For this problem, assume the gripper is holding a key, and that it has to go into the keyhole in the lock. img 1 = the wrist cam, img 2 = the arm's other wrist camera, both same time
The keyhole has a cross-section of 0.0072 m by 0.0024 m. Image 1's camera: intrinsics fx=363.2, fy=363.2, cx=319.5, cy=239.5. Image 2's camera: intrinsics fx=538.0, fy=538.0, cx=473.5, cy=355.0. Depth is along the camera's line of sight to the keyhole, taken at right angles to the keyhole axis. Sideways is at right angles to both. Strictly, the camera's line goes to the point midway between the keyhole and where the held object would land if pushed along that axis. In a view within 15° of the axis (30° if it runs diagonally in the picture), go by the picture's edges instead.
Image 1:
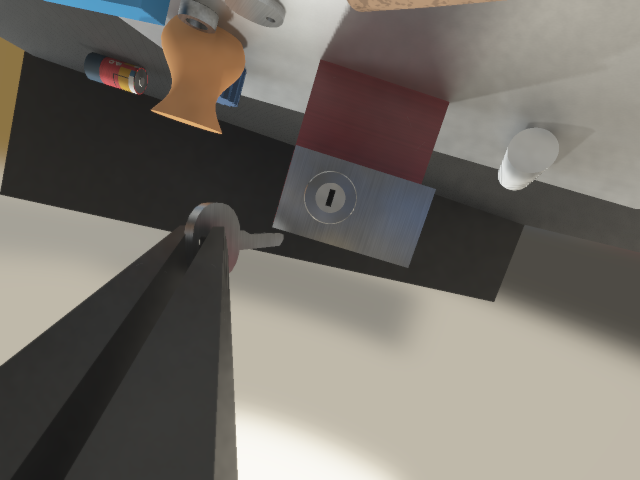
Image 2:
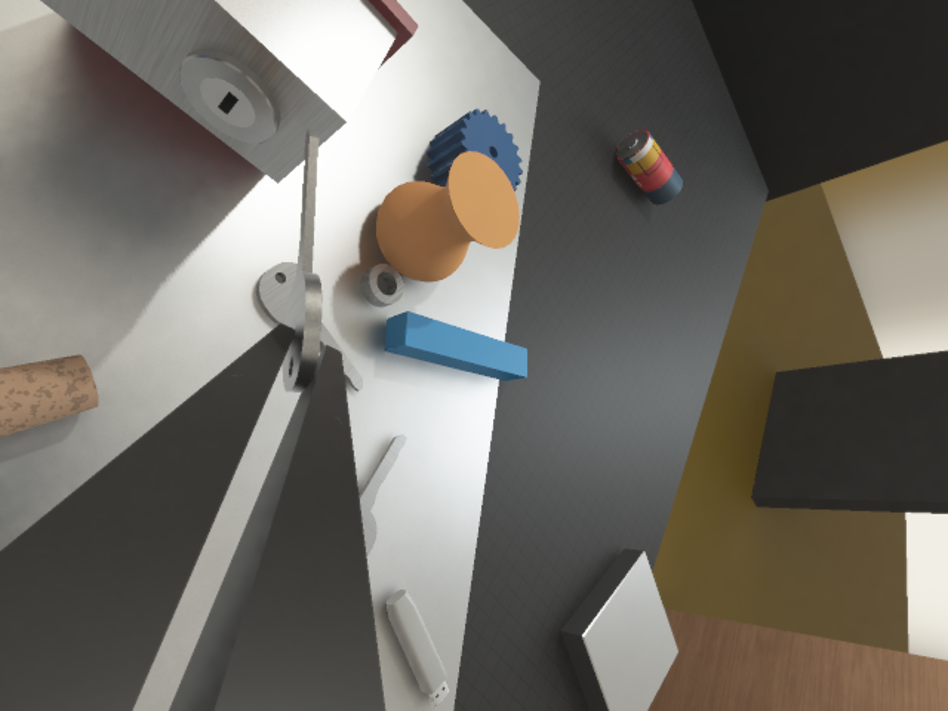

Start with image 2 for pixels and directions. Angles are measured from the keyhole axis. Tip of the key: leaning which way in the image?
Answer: Left
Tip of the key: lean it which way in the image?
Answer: Right
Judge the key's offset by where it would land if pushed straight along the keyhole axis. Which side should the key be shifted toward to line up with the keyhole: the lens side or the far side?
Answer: the far side
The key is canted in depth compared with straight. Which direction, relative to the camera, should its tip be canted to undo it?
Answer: Away from the camera
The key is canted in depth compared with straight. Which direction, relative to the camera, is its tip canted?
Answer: Toward the camera
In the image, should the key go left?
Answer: Yes
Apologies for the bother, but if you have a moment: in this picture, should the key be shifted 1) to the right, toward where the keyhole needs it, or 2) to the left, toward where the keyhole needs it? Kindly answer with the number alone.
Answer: 2
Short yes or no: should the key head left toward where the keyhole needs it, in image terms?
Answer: Yes
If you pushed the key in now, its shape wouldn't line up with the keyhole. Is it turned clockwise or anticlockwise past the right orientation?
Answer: It's turned anticlockwise past it.
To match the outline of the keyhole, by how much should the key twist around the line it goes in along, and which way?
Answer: Clockwise, 16°.
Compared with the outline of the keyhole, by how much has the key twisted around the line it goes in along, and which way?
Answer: Anticlockwise, 16°.
